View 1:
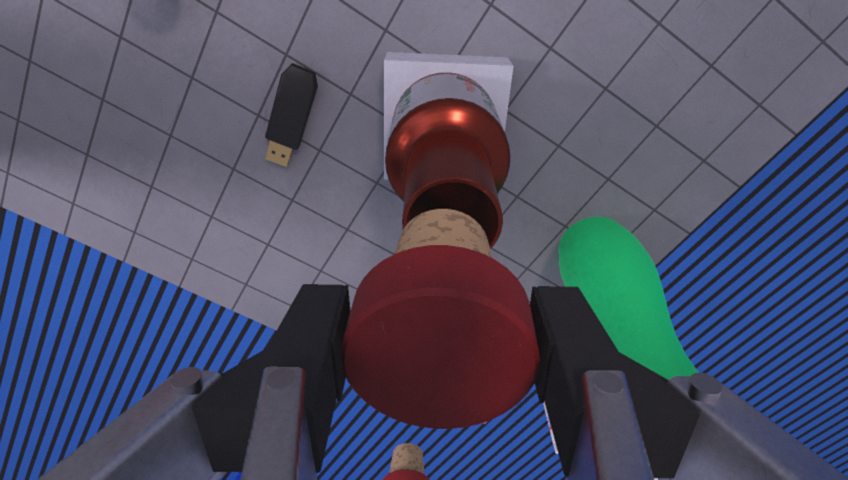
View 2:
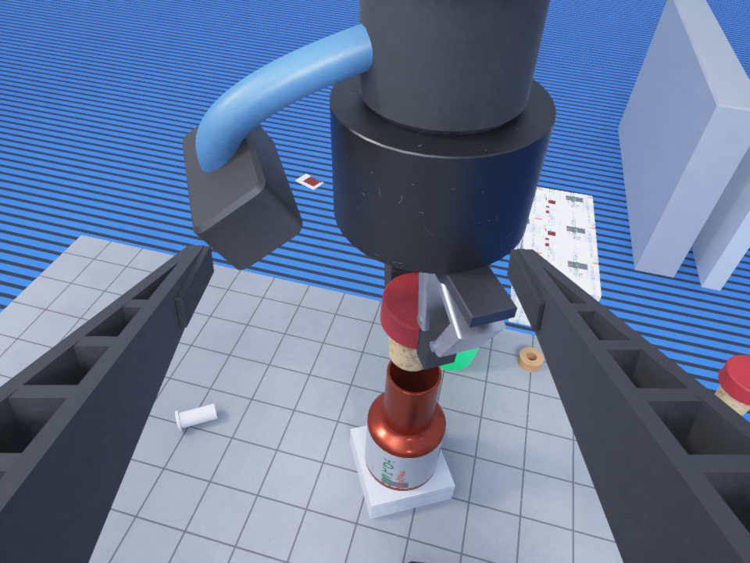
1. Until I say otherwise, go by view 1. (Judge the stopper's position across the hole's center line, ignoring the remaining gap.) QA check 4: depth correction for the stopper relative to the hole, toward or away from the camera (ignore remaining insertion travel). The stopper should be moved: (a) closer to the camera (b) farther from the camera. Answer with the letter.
b
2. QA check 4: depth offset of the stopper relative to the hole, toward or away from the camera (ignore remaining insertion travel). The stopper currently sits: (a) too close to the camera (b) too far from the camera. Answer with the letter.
a
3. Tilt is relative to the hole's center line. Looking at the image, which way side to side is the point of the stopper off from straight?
Right
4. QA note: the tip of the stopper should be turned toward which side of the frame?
Left
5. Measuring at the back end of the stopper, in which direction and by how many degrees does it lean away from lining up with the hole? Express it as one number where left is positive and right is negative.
+3°
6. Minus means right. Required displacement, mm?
-3 mm
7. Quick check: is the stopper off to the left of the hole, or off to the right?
It's off to the left.
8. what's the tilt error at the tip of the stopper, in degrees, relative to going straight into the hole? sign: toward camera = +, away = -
+2°
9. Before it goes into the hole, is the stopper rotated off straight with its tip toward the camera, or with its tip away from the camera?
It's rotated with its tip toward the camera.
